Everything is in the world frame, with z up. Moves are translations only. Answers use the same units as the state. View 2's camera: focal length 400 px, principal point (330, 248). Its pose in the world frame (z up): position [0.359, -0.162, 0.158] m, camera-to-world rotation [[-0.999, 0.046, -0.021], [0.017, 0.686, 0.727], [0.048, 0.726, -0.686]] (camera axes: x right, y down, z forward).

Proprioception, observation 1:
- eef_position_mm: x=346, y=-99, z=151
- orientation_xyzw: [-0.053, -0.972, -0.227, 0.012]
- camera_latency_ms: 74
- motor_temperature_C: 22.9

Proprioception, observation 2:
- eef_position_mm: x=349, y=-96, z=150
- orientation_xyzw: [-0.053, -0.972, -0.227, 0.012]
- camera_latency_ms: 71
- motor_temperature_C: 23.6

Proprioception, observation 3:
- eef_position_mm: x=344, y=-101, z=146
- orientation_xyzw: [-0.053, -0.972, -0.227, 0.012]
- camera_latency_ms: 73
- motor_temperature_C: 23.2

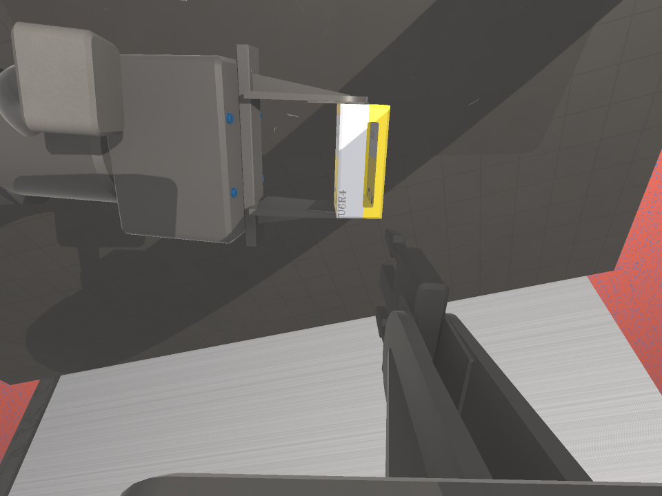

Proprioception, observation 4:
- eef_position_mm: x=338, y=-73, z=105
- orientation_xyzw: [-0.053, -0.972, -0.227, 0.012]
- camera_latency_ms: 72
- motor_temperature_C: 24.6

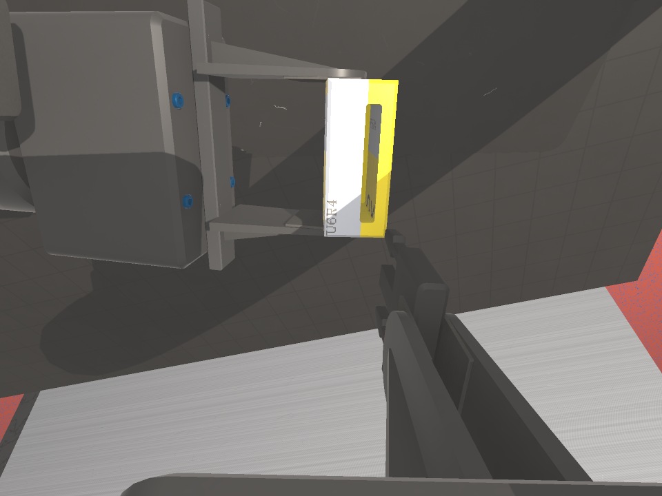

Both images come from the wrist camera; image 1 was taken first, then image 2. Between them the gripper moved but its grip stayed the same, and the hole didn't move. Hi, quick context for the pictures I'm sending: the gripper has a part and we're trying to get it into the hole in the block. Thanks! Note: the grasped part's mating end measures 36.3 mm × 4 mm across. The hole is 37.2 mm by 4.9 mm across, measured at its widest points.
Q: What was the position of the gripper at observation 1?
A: x=346, y=-99, z=151
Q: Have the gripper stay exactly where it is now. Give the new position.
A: x=338, y=-73, z=105
